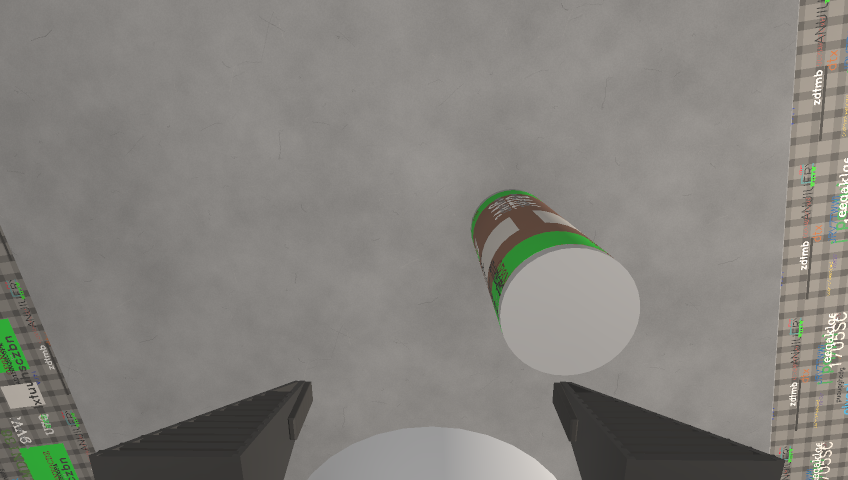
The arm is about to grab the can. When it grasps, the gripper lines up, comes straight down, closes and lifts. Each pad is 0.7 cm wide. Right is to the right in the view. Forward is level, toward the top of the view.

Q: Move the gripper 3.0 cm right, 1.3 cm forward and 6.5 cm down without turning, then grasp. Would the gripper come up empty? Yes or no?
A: Yes
